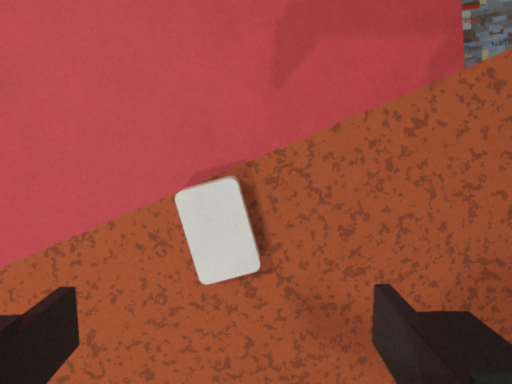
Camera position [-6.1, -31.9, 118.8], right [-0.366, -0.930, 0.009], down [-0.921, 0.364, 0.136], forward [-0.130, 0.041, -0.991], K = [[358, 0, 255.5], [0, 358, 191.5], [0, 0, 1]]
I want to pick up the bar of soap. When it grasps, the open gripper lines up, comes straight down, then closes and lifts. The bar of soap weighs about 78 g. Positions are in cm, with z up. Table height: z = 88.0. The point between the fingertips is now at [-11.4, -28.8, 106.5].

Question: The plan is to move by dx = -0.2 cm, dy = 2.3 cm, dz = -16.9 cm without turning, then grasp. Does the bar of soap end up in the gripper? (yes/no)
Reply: yes

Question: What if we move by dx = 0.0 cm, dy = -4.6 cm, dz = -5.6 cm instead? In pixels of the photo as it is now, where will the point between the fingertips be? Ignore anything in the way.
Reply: [318, 230]

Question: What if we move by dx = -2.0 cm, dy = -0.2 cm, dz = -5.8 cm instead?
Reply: [252, 294]

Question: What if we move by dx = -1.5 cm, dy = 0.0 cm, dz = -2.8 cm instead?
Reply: [243, 313]

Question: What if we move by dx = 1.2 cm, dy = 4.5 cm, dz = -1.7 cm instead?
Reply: [116, 305]
